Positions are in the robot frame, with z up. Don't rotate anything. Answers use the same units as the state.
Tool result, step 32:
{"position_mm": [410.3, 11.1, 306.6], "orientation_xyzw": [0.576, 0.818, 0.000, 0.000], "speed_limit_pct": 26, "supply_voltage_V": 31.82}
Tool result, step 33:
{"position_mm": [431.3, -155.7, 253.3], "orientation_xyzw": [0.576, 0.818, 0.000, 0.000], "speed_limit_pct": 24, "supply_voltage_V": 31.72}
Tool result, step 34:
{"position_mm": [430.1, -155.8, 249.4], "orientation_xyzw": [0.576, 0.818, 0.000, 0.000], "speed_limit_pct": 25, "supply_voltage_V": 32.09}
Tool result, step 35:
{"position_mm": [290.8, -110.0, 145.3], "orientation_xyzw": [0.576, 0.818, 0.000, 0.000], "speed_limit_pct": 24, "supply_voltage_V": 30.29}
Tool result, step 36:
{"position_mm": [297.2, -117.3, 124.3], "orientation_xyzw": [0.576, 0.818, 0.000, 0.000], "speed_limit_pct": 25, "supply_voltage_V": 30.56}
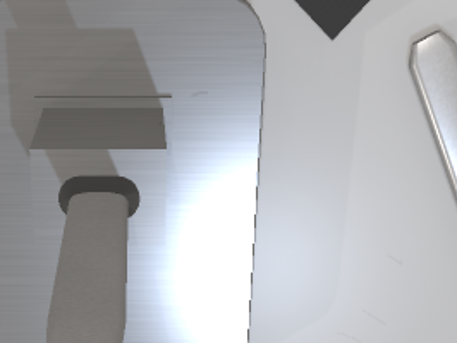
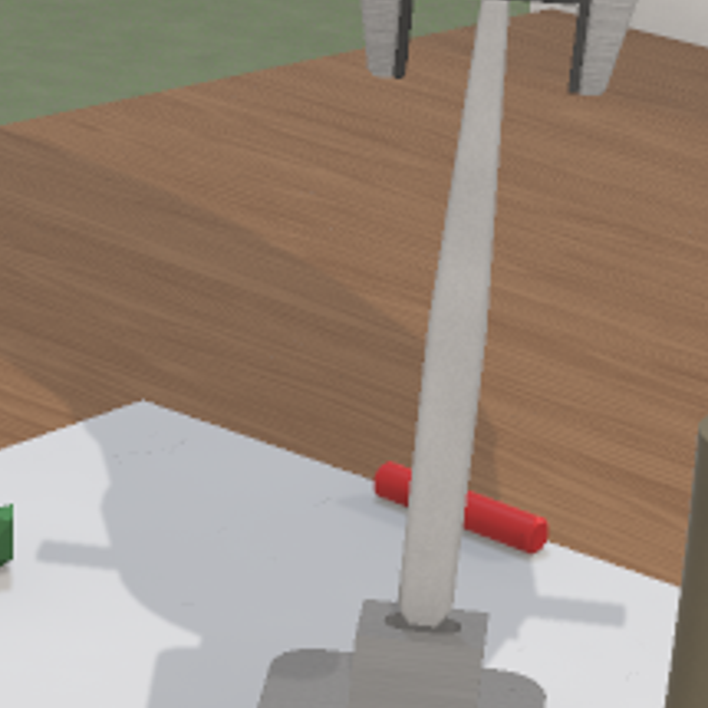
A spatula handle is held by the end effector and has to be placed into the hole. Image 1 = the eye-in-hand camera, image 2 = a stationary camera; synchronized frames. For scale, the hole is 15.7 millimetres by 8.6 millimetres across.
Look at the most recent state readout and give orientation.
[0.576, 0.818, 0.000, 0.000]
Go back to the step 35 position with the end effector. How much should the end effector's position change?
[-6.4, 7.3, 21.0]
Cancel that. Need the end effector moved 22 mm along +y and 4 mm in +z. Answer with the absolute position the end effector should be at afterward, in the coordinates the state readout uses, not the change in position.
[297.2, -95.3, 128.3]
